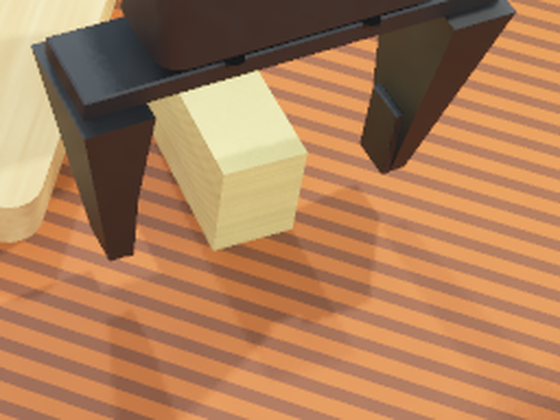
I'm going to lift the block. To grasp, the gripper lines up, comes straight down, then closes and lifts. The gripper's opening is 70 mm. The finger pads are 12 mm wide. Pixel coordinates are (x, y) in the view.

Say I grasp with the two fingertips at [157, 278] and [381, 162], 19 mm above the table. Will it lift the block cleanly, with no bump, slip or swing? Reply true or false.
false
